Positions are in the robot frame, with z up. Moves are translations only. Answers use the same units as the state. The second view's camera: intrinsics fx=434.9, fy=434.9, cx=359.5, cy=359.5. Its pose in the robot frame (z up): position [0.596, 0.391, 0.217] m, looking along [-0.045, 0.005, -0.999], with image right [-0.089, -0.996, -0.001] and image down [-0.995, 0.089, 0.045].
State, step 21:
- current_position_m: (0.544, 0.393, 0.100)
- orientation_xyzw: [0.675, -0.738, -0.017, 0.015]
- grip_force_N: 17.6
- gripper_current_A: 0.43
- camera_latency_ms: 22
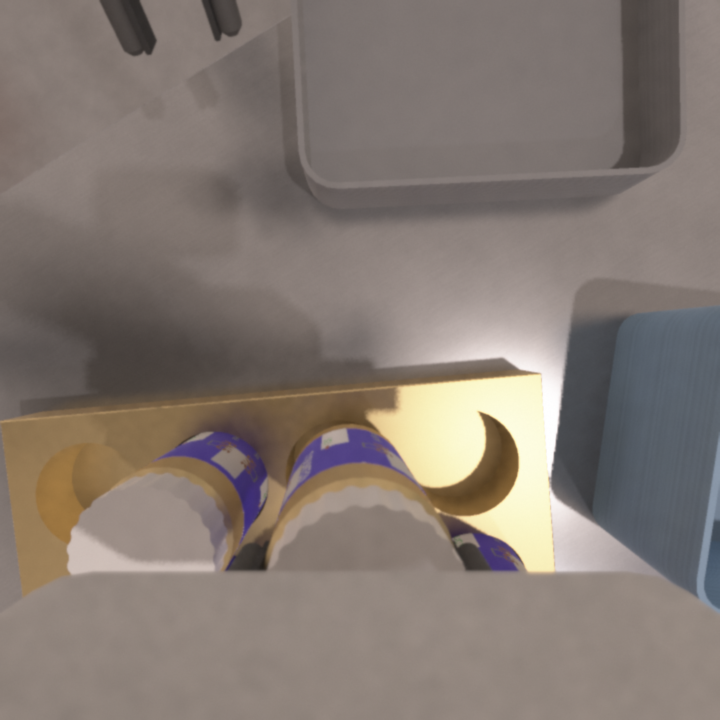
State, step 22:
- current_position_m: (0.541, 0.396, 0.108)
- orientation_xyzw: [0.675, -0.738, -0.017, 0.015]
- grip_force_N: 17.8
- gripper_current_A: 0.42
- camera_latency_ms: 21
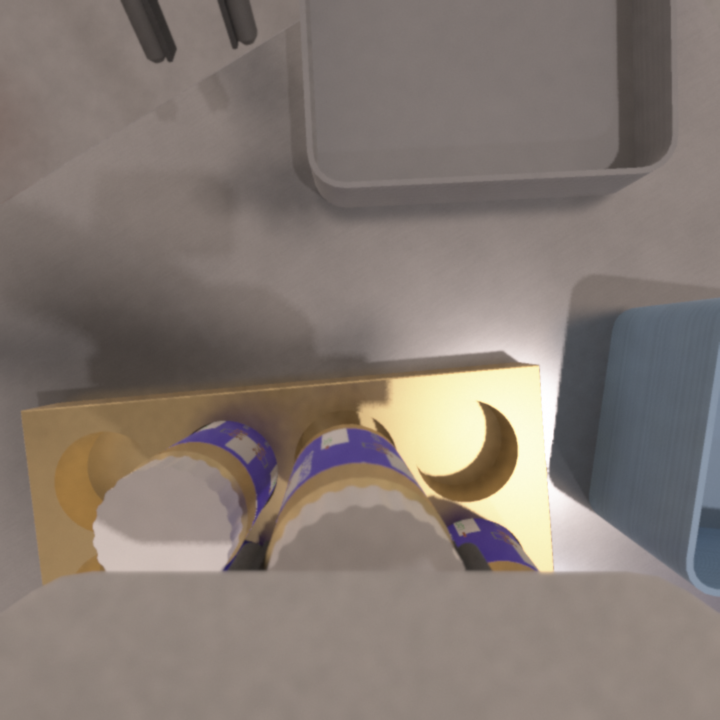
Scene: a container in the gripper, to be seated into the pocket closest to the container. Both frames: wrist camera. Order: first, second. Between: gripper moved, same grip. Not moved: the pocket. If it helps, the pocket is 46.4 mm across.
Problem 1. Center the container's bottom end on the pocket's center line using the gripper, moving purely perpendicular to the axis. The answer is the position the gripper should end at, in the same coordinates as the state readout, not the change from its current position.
(0.542, 0.398, 0.108)

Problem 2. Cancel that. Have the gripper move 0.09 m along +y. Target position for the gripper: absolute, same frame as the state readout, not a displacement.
(0.541, 0.486, 0.108)
